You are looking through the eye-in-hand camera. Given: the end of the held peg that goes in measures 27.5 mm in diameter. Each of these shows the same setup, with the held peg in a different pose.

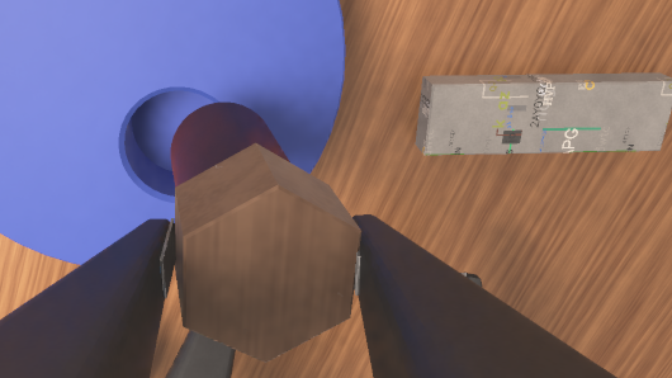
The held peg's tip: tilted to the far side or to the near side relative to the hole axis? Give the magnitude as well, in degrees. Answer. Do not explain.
1 degree to the far side
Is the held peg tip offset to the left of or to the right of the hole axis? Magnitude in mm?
12 mm right

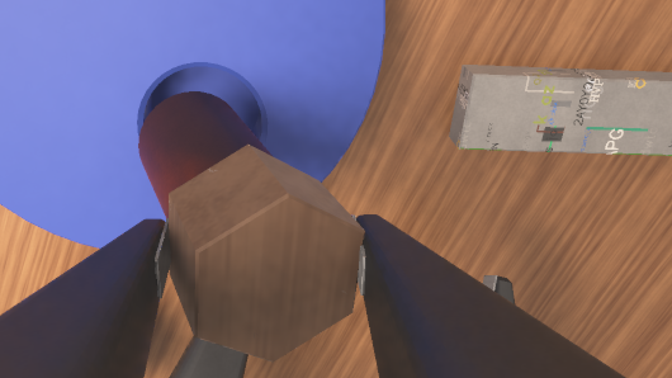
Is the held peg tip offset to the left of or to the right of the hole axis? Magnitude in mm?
3 mm left

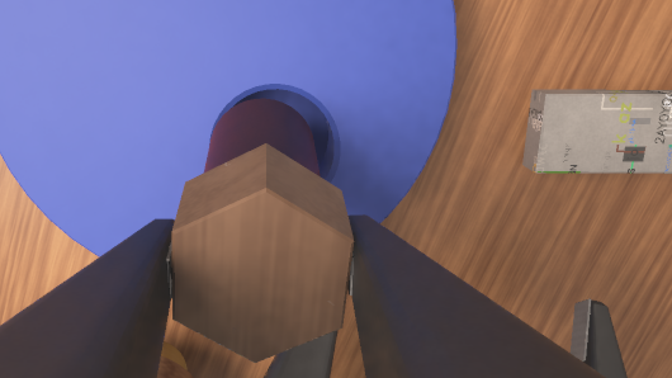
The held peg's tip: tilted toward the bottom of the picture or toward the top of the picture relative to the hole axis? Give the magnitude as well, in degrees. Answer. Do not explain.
9 degrees up
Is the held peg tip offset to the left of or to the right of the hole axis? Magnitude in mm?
3 mm left

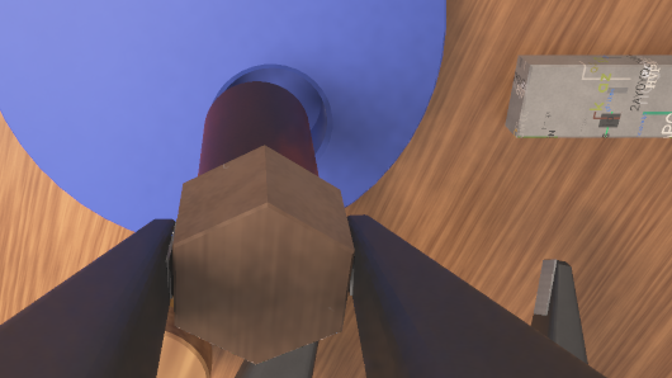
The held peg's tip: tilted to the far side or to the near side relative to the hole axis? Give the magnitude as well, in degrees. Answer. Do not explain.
3 degrees to the near side
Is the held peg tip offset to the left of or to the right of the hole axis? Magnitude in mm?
4 mm left

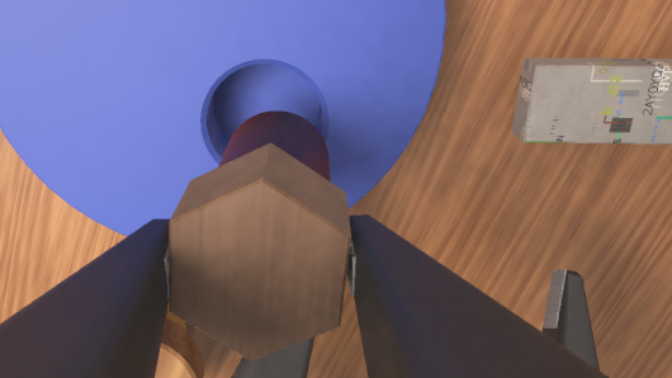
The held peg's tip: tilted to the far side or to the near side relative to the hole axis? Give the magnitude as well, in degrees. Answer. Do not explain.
3 degrees to the far side
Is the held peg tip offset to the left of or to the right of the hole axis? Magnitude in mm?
4 mm right

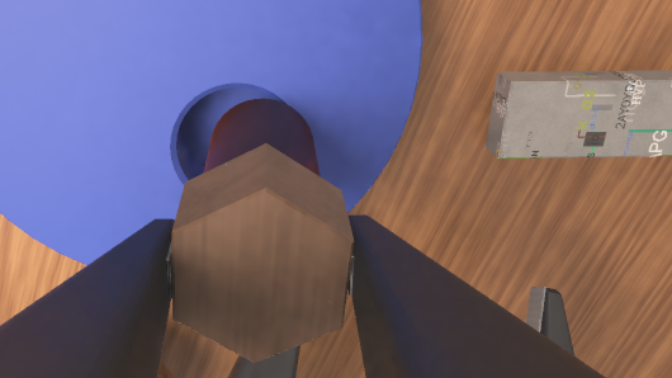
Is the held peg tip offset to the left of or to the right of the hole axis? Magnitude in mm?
7 mm right

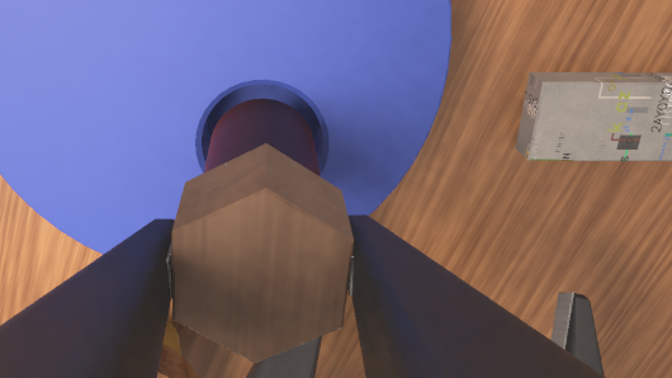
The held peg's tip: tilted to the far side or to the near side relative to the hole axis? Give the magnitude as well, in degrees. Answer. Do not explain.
0 degrees
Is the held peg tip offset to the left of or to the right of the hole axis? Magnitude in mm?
0 mm
